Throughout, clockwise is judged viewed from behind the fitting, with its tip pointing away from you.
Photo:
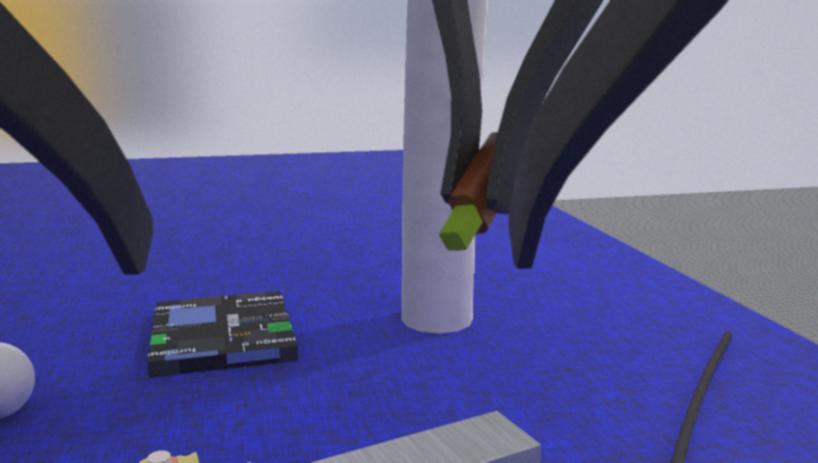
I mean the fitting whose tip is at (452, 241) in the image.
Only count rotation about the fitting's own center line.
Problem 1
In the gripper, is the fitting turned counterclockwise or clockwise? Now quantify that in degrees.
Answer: Clockwise, 14°

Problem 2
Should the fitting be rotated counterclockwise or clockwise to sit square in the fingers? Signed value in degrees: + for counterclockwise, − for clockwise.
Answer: 14
